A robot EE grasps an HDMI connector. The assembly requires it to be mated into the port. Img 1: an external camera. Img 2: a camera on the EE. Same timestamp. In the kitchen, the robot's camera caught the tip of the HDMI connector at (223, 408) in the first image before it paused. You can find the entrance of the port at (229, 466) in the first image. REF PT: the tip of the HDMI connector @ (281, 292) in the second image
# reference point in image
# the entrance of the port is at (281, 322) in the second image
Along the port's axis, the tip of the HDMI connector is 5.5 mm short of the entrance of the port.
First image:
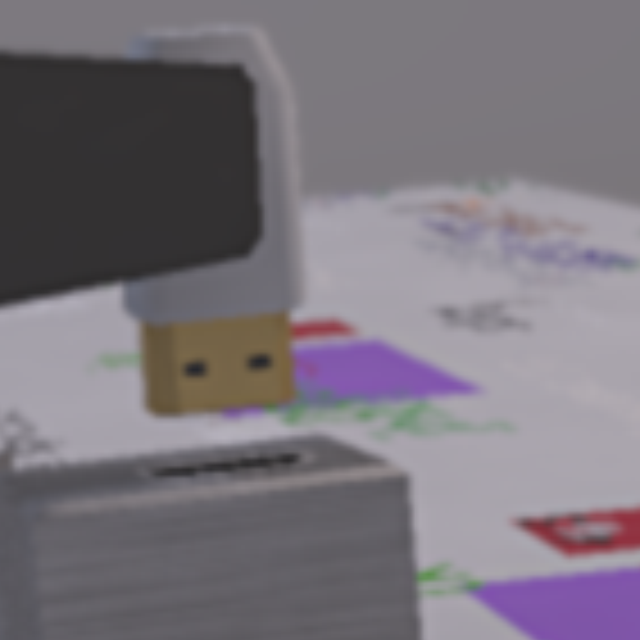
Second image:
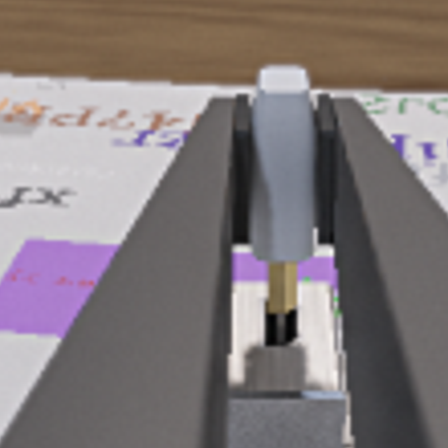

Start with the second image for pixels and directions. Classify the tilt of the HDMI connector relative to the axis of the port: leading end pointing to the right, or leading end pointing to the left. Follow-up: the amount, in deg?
0.1 degrees left
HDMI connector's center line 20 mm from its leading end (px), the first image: (207, 194)
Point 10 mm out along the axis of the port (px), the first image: (220, 359)
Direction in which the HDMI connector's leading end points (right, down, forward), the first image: [0.08, 1.00, 0.03]
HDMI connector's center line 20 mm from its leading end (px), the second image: (282, 174)
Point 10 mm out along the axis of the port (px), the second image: (281, 266)
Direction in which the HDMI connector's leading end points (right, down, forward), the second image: [-0.01, 0.98, 0.20]
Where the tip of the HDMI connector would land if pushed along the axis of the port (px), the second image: (281, 322)
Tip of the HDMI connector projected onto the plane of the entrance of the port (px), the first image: (228, 466)
